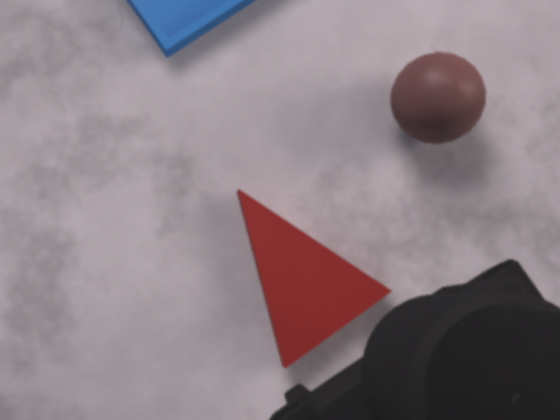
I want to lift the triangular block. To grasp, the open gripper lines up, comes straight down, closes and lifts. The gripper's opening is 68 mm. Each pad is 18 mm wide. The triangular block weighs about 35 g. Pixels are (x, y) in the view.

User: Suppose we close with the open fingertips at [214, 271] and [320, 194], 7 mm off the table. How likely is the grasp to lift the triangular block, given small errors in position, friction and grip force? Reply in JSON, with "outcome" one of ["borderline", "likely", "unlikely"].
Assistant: {"outcome": "likely"}
